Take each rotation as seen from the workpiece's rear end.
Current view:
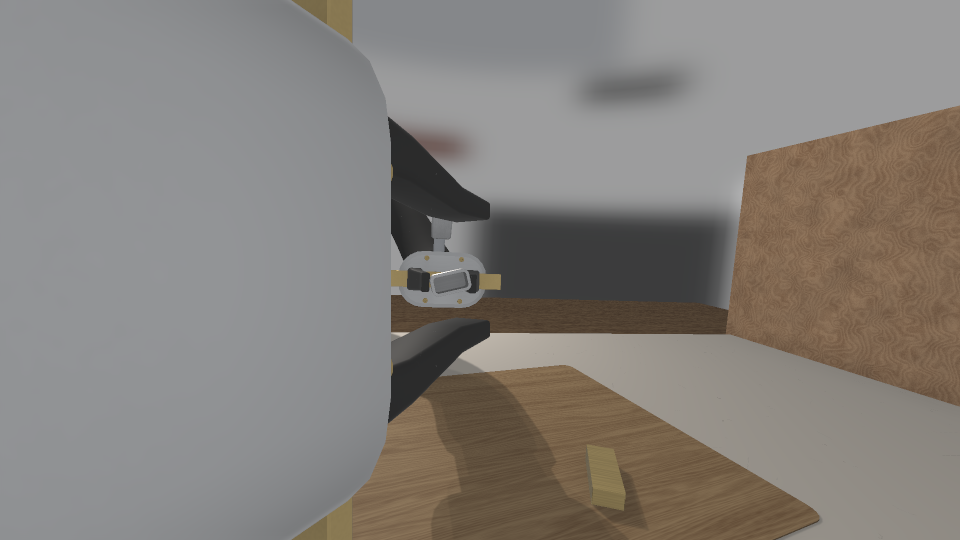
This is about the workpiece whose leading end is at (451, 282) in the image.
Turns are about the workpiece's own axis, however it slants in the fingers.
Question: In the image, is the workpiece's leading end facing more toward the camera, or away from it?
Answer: toward
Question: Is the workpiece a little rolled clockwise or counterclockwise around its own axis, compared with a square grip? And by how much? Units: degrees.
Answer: 14.8 degrees clockwise
